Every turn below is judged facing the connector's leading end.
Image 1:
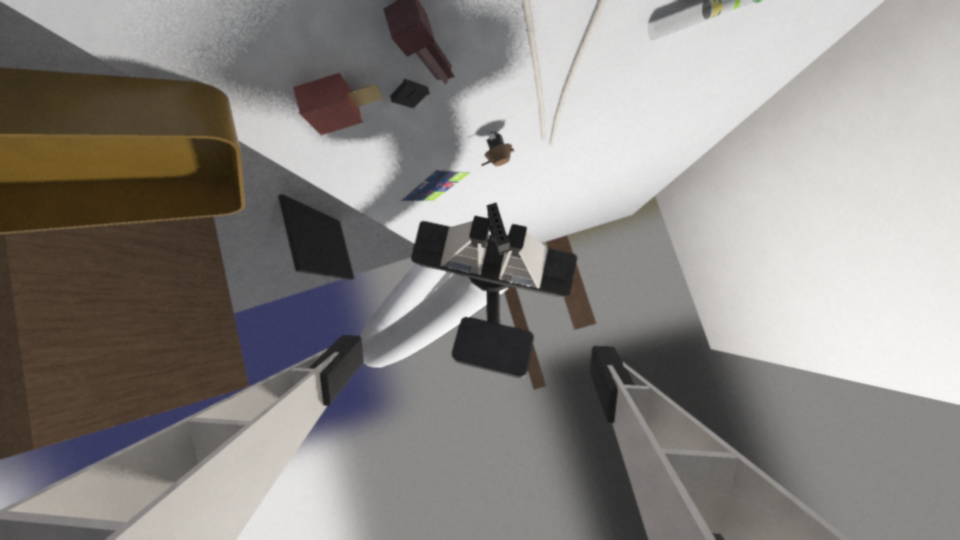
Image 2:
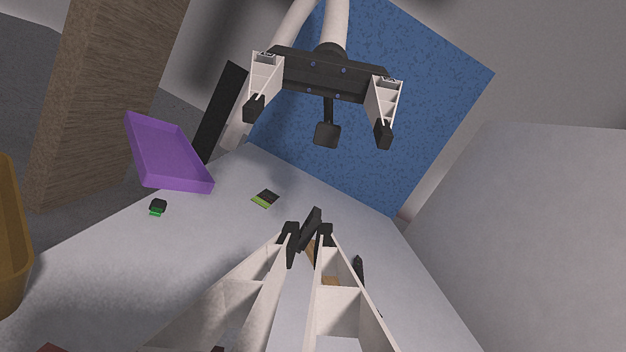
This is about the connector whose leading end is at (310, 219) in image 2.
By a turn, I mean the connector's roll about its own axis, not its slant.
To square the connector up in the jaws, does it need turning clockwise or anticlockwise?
Clockwise
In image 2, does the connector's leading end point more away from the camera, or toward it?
Away
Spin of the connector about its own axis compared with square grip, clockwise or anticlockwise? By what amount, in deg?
29.2 deg anticlockwise
